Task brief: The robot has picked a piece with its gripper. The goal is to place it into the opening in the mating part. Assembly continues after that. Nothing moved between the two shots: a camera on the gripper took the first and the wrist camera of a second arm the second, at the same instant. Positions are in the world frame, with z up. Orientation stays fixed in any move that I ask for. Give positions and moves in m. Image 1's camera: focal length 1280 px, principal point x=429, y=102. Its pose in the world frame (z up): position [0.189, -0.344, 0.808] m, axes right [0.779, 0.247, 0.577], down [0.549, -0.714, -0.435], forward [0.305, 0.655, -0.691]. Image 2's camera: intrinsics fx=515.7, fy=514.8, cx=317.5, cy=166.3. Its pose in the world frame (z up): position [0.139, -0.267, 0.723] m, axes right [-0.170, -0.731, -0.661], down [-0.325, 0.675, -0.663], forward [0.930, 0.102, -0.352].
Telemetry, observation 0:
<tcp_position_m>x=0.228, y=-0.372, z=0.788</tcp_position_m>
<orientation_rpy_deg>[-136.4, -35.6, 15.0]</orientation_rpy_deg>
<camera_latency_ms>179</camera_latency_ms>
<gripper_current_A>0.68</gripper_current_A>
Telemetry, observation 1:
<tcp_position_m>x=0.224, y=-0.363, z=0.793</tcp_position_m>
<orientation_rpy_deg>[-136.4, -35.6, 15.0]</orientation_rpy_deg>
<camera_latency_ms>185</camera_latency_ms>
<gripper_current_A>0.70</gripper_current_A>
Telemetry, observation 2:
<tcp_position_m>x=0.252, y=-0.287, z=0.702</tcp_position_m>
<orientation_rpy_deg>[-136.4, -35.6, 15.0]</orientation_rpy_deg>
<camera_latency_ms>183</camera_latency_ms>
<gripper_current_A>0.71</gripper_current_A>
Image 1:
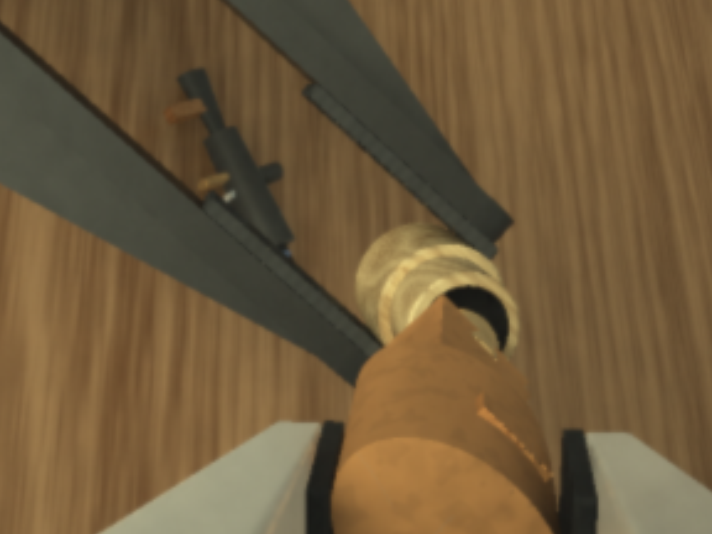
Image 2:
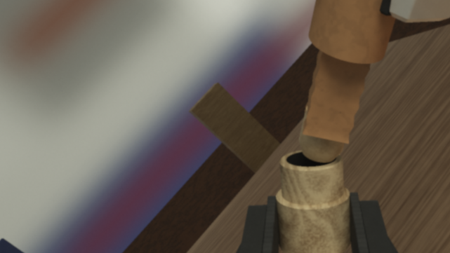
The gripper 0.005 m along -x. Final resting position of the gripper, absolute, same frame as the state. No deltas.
x=0.247, y=-0.287, z=0.702
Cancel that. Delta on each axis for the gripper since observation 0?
x=0.024, y=0.085, z=-0.086
